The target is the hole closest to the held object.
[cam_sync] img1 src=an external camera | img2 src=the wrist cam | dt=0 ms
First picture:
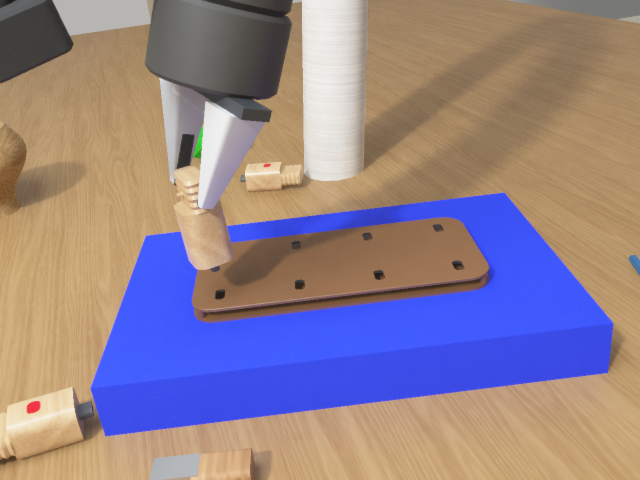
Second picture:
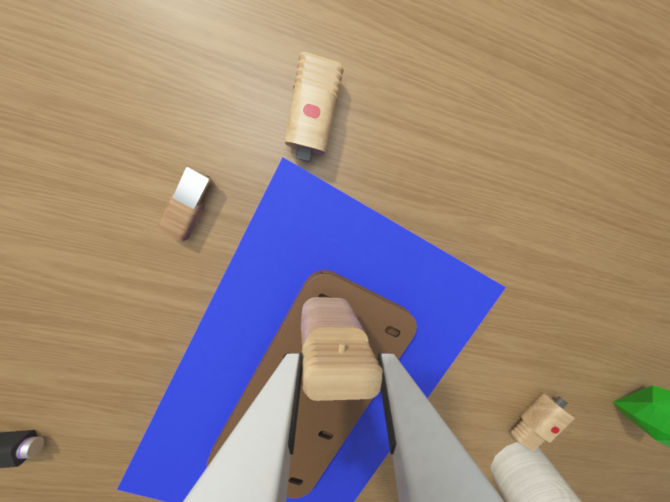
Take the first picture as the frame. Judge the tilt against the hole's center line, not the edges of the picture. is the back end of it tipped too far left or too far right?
left

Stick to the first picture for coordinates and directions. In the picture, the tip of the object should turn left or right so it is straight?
left

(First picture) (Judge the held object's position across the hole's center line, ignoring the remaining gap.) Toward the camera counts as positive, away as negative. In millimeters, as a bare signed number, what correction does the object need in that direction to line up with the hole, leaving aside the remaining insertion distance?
-2

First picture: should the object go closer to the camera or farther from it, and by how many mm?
farther from the camera, 2 mm

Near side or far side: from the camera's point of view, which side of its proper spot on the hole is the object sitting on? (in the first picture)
Near side

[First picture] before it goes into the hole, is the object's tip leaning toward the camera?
yes

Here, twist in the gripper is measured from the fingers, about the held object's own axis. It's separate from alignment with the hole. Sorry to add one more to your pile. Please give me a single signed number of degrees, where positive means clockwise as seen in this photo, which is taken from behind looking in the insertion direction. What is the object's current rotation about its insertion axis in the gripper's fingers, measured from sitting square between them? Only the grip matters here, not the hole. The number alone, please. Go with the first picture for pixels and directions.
6

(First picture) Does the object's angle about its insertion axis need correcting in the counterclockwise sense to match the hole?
No.

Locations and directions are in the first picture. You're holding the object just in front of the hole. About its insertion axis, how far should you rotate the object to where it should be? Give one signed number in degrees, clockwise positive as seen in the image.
+23°
